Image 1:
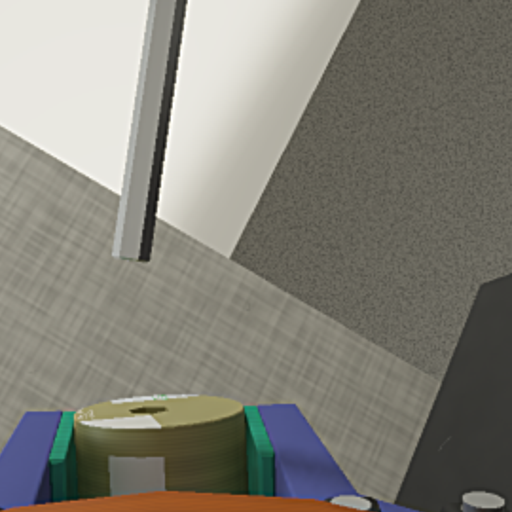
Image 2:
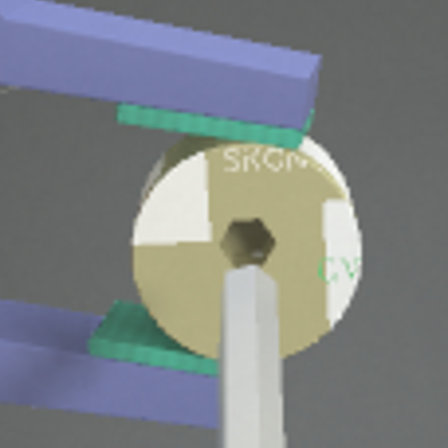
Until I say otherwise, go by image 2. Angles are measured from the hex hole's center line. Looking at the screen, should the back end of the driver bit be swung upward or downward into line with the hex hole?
upward
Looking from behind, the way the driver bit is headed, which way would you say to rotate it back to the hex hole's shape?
Clockwise.
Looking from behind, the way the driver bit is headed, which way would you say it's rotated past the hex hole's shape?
Counterclockwise.
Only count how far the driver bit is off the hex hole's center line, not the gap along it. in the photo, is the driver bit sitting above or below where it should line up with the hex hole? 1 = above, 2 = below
1
